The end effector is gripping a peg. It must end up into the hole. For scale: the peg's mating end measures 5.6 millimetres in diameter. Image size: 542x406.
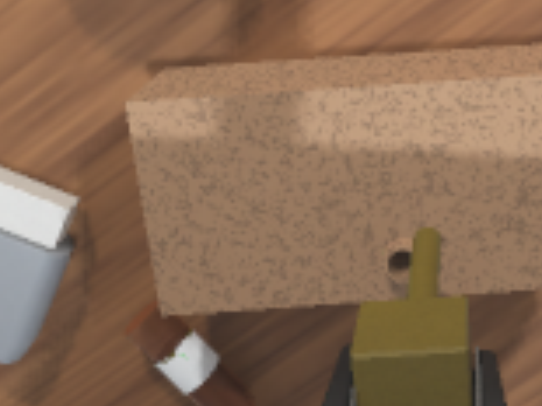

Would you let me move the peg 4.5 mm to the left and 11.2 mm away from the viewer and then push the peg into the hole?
Yes. It's already straight, so go ahead.
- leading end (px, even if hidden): (427, 237)
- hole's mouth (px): (402, 264)
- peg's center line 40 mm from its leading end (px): (415, 379)
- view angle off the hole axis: 31°
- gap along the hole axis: 8.5 mm
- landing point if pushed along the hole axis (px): (428, 217)
